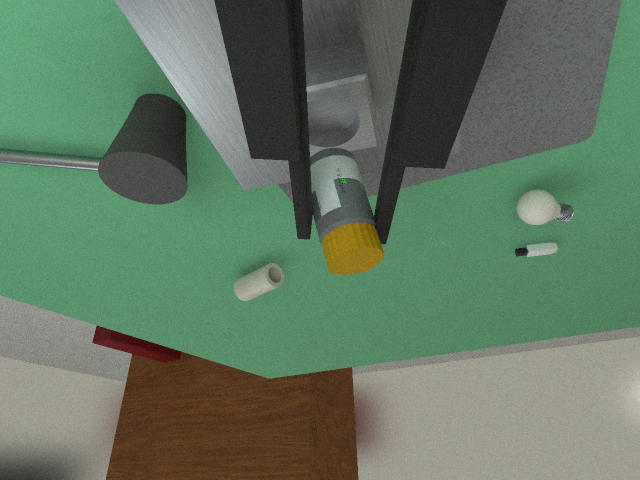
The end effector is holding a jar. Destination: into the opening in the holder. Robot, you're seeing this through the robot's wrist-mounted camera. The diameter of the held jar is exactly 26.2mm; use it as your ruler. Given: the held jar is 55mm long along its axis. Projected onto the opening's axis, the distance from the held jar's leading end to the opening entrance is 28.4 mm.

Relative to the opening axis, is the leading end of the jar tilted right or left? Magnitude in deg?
left, 11 deg

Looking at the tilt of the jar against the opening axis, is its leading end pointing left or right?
left

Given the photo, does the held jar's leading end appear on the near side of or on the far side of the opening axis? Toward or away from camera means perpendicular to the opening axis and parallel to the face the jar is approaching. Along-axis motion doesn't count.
near side

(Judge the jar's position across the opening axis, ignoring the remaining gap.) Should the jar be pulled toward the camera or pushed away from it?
pushed

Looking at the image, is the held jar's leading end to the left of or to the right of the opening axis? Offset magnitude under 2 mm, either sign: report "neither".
neither

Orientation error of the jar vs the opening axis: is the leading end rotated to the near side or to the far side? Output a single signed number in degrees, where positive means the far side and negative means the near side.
-1

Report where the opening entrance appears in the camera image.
(327, 124)

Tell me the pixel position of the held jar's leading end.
(328, 163)

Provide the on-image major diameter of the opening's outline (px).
65 px

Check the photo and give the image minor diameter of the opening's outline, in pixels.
49 px

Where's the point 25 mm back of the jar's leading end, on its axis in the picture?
(339, 204)

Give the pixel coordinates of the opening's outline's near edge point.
(326, 98)

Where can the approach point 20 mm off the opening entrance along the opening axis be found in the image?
(328, 153)

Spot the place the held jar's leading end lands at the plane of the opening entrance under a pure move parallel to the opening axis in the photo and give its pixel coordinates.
(326, 122)
